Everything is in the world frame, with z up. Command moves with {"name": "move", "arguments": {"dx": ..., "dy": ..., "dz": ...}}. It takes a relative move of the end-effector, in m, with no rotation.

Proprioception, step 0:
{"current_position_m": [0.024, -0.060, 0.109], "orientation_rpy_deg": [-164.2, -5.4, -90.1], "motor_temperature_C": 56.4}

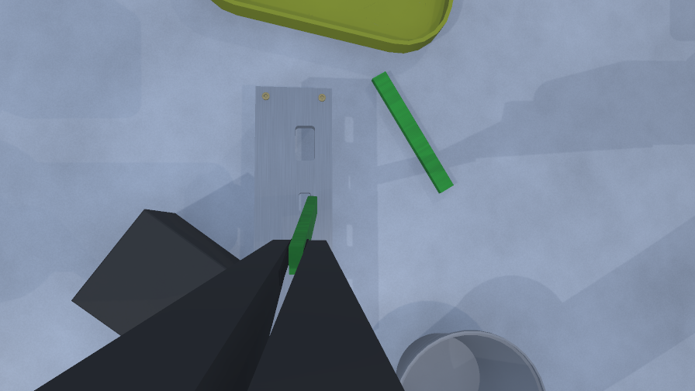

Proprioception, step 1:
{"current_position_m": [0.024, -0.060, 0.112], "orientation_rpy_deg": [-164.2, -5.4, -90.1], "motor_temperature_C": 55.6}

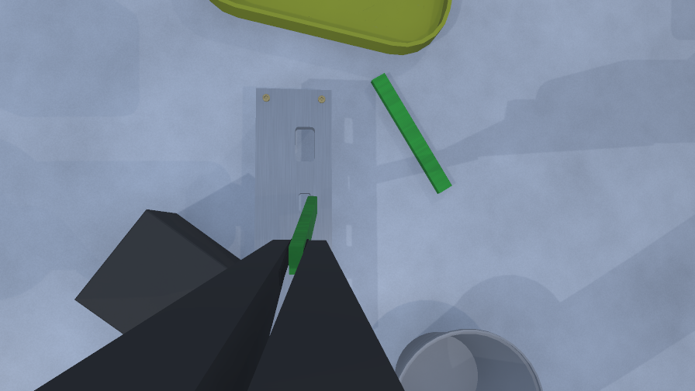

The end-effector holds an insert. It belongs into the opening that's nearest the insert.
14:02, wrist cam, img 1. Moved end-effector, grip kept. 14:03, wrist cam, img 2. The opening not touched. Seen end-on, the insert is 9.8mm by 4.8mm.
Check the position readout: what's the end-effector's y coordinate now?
-0.060 m
